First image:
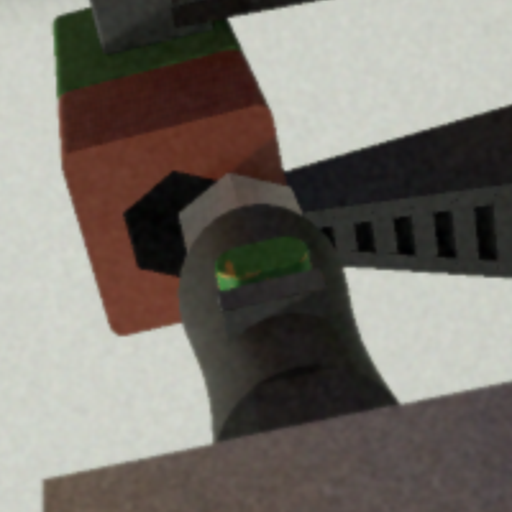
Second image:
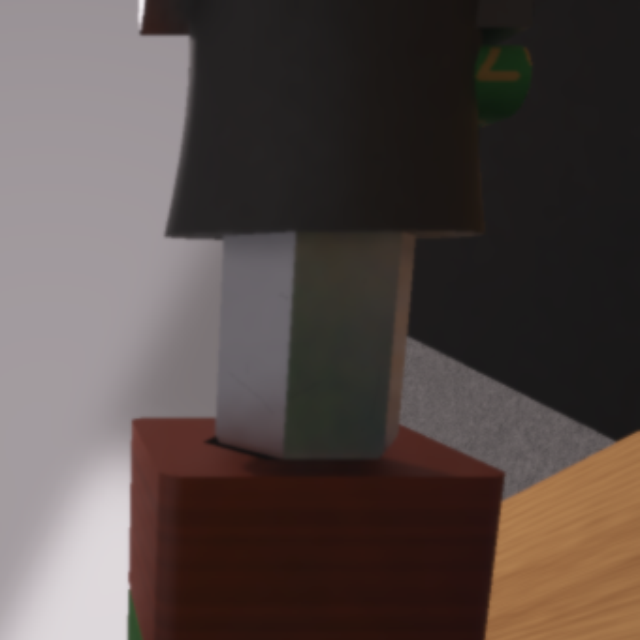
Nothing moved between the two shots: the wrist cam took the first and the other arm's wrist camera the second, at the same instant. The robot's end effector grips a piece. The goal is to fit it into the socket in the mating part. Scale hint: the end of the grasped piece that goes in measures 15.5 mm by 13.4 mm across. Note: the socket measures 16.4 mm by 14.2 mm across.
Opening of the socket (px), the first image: (187, 227)
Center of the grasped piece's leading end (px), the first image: (239, 225)
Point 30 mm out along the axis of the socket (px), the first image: (225, 378)
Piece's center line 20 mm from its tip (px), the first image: (268, 319)
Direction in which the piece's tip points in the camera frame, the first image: [-0.01, -0.51, 0.86]
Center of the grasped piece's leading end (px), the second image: (306, 442)
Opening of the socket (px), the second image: (291, 442)
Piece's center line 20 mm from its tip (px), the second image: (322, 198)
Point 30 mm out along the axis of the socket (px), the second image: (313, 97)
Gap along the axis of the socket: 1.3 mm
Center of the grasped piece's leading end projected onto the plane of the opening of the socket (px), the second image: (305, 457)
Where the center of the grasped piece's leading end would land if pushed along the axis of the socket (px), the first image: (237, 219)

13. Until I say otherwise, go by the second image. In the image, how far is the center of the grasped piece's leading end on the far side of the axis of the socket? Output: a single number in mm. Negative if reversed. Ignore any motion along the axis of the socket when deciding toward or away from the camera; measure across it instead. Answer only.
-6.0

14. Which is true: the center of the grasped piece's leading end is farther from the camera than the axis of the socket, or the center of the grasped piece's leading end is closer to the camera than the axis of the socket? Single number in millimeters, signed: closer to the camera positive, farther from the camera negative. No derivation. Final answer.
6.0
